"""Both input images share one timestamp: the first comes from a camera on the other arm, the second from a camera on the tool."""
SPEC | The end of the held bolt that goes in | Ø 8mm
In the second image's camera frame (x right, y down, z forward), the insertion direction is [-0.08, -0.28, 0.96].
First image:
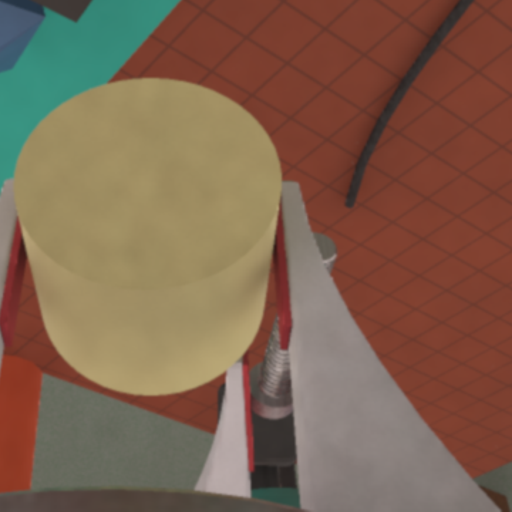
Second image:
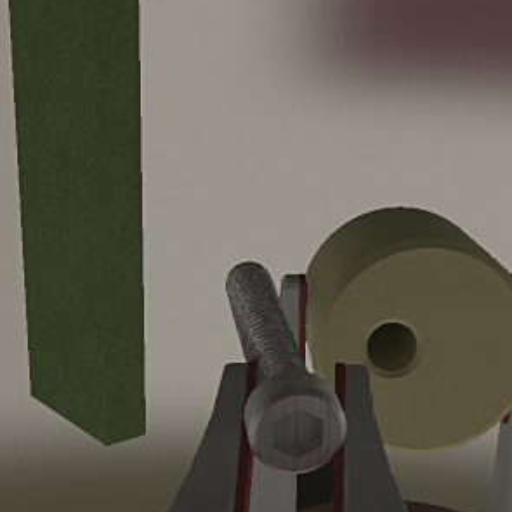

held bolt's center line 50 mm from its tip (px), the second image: (294, 421)
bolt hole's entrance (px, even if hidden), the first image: (185, 292)
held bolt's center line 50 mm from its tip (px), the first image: (272, 389)

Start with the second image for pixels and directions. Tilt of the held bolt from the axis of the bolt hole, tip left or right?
left

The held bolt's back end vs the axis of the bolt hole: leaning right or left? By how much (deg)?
right, 3°
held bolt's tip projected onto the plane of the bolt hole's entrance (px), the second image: (247, 277)
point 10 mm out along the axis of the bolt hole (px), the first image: (185, 319)
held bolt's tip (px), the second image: (248, 282)

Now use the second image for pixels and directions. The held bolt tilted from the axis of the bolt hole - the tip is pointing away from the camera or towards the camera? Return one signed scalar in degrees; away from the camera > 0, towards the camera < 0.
-9
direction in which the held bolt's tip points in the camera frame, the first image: [0.10, -0.72, -0.69]
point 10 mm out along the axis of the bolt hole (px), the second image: (401, 365)

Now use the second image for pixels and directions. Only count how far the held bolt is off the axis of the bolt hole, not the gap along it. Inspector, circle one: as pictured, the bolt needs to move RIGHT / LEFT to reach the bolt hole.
Right
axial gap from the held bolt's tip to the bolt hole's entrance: 3.5 mm
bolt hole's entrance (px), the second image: (392, 348)
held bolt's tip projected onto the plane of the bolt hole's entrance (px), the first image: (320, 236)

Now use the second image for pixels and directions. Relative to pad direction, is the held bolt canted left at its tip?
yes
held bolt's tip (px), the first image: (317, 246)

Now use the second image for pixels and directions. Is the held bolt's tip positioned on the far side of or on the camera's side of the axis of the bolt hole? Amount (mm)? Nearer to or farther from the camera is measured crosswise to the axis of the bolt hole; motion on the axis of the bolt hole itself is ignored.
camera's side, 19.9 mm

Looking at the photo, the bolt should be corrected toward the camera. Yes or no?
No

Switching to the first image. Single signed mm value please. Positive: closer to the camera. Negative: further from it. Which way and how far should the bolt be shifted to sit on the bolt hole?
16.2

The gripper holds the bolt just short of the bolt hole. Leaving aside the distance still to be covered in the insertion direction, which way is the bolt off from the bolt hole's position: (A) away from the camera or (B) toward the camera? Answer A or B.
A

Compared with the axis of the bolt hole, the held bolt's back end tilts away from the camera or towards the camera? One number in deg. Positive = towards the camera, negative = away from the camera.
9

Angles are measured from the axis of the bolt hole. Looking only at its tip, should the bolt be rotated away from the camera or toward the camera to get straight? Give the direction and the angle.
Toward the camera, 9°
